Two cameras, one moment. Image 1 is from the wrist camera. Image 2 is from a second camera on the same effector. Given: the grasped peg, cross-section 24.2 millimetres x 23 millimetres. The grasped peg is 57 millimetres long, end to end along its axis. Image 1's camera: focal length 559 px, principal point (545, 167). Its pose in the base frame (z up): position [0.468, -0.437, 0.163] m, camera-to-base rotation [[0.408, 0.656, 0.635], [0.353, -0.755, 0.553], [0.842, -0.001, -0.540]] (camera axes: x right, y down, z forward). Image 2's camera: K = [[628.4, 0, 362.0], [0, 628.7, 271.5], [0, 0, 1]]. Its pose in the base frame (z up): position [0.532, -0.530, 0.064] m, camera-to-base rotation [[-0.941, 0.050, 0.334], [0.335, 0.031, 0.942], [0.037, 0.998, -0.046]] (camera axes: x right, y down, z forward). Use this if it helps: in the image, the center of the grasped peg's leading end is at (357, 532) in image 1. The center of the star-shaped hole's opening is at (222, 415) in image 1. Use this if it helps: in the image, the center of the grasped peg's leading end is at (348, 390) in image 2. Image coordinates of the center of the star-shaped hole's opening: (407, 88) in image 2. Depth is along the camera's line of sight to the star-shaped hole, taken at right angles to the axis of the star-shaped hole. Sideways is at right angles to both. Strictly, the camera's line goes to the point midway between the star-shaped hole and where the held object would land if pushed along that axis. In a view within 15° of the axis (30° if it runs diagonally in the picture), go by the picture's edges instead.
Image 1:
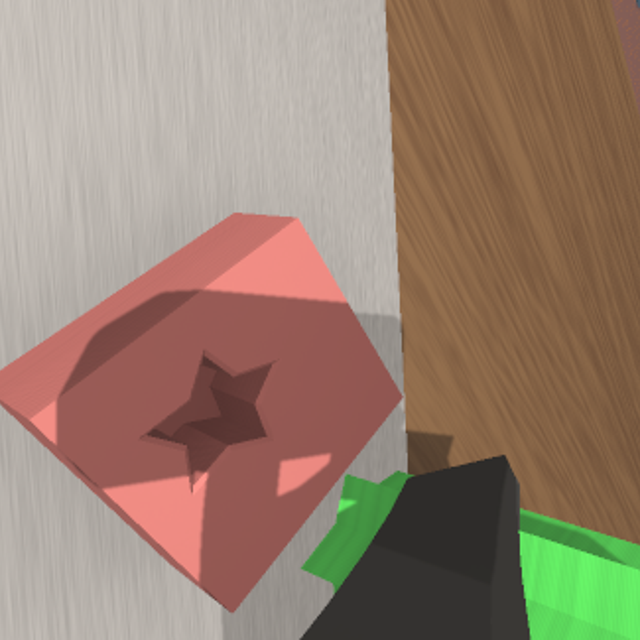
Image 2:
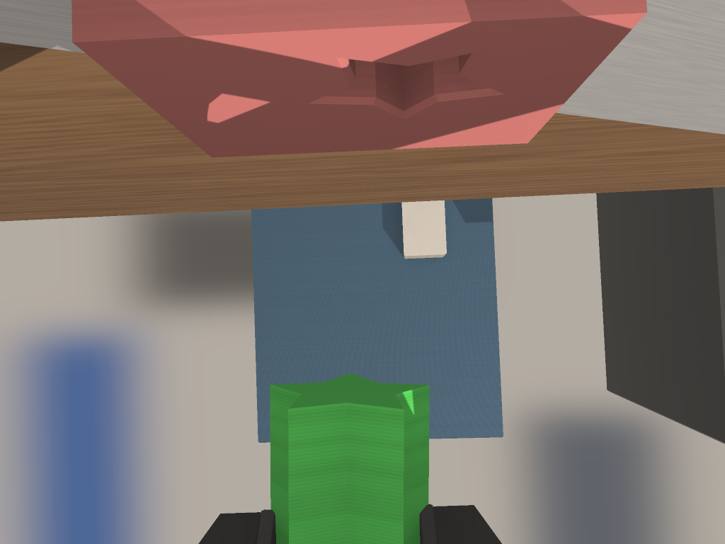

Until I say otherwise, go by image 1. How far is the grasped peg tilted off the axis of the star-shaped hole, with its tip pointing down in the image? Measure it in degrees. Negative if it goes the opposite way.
4
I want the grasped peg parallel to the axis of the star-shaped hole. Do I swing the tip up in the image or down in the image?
up
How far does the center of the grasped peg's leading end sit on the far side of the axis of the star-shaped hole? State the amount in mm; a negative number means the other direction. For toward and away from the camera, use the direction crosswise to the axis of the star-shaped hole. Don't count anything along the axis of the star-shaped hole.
8.7
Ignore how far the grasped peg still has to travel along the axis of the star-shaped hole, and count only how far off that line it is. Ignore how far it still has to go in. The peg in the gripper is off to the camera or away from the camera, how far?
Away from the camera, 8.7 mm.
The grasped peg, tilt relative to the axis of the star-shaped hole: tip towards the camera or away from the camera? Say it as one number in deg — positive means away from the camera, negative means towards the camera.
-4
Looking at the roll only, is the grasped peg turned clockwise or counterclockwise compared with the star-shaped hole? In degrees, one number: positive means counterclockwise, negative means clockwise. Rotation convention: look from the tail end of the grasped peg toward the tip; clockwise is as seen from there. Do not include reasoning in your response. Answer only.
-1
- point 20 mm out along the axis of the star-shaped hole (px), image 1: (272, 437)
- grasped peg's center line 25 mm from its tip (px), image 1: (466, 575)
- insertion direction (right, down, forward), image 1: [-0.84, 0.00, 0.54]
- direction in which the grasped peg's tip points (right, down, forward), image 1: [-0.89, 0.01, 0.46]
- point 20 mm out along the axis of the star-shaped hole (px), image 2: (412, 215)
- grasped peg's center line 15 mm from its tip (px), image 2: (348, 492)
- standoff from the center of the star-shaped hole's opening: 45.8 mm
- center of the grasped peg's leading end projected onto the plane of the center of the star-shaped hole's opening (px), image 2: (337, 80)
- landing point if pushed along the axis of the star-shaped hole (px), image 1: (227, 463)
